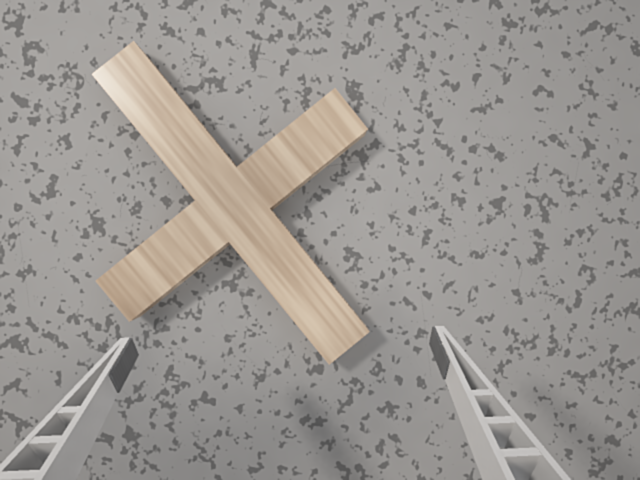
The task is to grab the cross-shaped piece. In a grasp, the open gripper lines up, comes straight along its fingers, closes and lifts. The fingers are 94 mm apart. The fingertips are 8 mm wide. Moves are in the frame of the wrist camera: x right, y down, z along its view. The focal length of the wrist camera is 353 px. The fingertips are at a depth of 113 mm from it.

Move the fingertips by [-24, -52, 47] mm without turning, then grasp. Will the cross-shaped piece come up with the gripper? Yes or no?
Yes

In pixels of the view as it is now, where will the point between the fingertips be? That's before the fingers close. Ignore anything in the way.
[241, 196]

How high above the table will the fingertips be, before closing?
6 mm

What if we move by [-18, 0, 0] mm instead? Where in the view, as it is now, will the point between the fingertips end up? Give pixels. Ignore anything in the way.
[228, 340]

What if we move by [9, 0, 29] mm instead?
[314, 319]

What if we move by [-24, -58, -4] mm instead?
[205, 154]
